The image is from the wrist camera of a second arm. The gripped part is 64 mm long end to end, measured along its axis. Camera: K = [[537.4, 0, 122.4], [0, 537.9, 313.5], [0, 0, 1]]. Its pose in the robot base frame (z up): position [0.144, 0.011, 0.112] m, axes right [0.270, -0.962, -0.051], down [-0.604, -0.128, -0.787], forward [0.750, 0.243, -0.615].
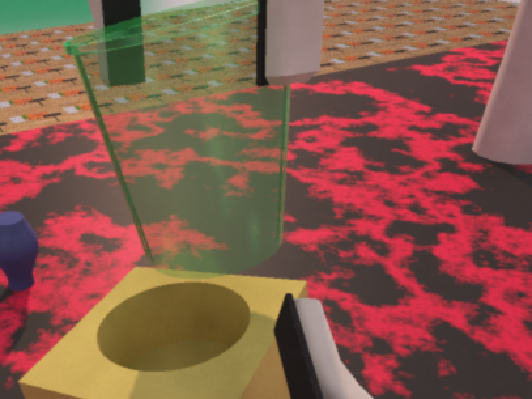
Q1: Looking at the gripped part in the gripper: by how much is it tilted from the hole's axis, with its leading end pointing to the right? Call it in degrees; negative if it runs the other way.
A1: 0
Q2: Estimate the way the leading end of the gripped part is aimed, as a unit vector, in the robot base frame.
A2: [-0.05, -0.20, -0.98]
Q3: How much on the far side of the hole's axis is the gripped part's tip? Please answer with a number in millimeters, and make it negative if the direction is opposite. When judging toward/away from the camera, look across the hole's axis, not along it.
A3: 10
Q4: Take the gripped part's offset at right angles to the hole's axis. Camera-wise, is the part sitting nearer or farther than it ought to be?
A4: farther
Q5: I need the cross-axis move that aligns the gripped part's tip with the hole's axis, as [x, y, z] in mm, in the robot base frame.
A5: [-14.5, 13.5, -1.9]
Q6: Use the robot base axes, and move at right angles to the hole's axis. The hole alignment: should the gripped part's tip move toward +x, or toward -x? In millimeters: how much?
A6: 14 mm -x
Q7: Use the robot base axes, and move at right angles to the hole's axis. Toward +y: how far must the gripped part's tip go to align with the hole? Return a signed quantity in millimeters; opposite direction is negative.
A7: 14
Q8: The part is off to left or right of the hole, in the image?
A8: Right
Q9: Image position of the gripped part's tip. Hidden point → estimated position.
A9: [212, 244]
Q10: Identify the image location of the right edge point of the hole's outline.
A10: [249, 307]
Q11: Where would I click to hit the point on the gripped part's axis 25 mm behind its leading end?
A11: [200, 166]
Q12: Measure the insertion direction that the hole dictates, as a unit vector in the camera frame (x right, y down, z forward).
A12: [0.22, 0.83, 0.51]
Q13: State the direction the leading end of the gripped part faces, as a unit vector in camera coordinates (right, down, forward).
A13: [0.22, 0.83, 0.51]
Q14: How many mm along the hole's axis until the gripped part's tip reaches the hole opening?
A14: 19 mm
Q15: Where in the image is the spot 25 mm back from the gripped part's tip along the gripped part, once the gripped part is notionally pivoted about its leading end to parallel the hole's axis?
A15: [200, 166]
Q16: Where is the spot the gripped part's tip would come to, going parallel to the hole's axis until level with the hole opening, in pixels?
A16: [220, 295]
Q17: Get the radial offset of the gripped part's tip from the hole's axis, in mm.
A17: 20
